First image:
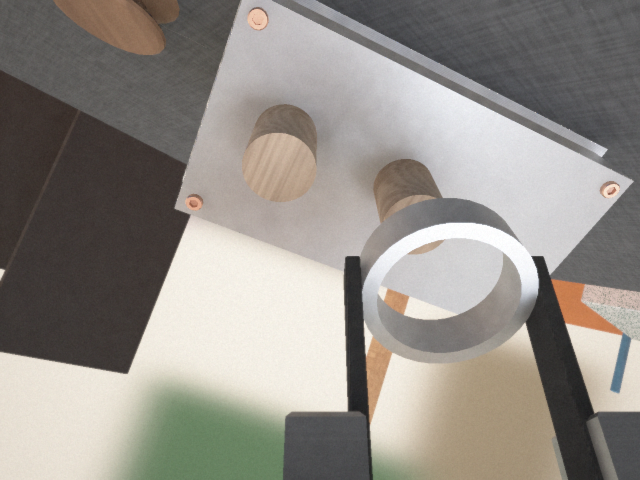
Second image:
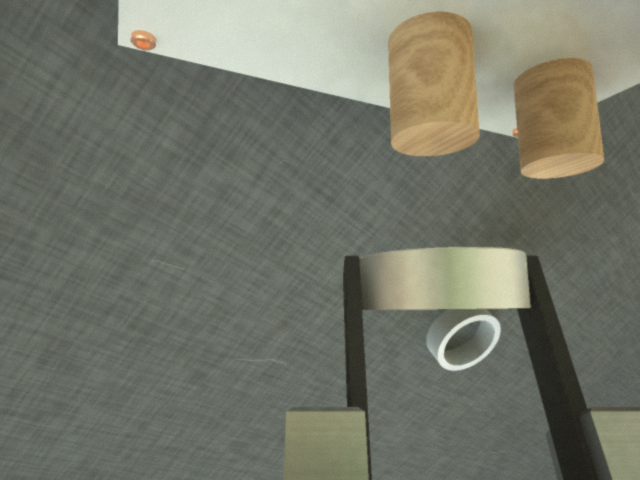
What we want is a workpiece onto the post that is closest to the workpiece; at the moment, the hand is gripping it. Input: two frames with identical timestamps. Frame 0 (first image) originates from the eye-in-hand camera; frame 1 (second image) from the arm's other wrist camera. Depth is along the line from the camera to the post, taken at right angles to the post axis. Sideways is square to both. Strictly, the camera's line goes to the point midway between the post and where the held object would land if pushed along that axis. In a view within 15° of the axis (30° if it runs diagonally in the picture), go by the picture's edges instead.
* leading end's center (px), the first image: (437, 269)
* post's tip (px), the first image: (416, 225)
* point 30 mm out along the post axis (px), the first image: (440, 293)
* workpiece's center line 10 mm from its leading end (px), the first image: (447, 296)
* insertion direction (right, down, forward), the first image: [0.00, -0.53, 0.85]
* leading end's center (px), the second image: (437, 257)
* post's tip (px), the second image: (434, 140)
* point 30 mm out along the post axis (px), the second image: (441, 272)
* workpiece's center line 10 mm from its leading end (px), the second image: (440, 302)
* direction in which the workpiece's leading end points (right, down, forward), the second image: [-0.01, -0.99, 0.15]
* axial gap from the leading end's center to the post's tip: 26 mm
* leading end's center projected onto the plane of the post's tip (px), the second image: (432, 147)
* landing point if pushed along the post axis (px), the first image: (416, 213)
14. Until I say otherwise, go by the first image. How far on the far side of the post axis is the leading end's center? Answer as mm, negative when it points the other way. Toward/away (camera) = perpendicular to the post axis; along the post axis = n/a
-4
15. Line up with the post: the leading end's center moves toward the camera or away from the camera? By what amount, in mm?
away, 4 mm
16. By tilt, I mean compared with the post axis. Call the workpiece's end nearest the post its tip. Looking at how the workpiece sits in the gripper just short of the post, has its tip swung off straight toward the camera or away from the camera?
Its tip has swung 2° away from the camera.
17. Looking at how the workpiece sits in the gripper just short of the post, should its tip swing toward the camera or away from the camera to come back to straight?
Its tip should swing 2° toward the camera.
